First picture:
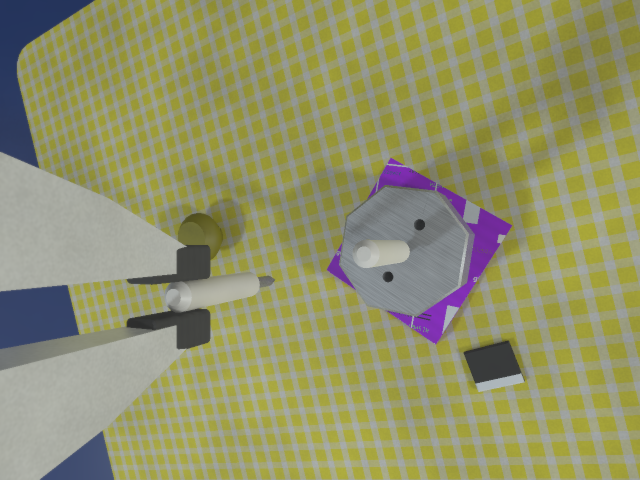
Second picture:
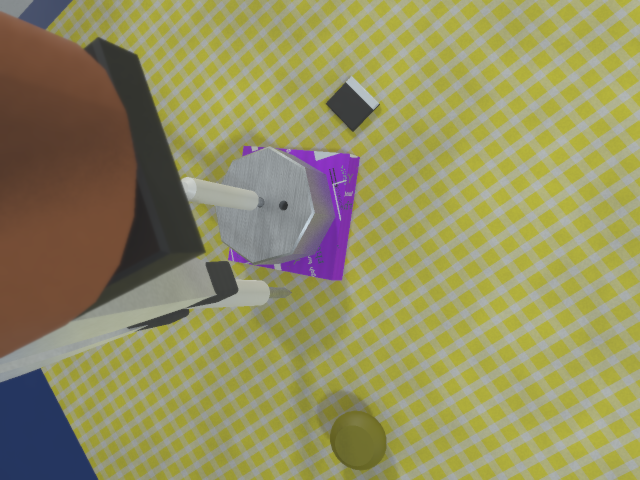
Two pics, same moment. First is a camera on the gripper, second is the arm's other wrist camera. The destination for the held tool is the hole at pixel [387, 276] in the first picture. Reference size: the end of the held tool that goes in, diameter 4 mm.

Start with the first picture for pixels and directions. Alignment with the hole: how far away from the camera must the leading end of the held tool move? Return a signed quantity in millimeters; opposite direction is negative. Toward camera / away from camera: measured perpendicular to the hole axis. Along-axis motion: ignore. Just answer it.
-38.5

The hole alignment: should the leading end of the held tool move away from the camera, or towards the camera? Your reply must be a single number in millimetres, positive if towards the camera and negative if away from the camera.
38.5

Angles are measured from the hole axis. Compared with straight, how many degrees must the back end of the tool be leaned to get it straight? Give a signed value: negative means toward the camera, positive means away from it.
+4°

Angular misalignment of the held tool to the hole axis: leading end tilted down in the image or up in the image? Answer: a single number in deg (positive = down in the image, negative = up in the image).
-1

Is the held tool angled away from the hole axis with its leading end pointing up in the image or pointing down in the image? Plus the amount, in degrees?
1° up

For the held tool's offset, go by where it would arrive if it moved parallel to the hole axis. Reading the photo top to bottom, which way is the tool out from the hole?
Toward the top

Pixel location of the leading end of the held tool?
(274, 279)

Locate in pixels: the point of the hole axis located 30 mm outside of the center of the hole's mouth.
(365, 282)

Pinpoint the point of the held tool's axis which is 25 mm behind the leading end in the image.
(244, 285)

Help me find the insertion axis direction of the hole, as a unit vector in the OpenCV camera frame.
[0.38, 0.00, 0.92]

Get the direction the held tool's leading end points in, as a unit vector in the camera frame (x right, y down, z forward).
[0.32, 0.00, 0.95]

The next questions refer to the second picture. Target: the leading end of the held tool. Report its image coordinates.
(291, 292)

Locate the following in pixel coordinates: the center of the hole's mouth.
(283, 205)

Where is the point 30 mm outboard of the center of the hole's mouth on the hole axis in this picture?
(244, 198)

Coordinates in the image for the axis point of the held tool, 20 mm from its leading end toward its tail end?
(262, 292)

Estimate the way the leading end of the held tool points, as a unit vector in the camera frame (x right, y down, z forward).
[0.44, 0.09, 0.89]

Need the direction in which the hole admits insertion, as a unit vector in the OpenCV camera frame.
[0.42, 0.03, 0.91]

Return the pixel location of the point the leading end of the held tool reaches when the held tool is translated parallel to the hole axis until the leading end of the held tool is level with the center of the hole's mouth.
(315, 289)

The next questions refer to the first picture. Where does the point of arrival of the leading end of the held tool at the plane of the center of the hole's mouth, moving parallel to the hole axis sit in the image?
(298, 276)

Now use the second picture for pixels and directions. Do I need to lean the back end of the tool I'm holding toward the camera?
Yes.

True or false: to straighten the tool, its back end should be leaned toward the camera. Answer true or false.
true

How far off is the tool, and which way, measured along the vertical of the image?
35.2 mm toward the bottom

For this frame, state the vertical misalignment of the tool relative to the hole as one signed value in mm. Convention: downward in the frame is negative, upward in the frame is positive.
-35.2 mm
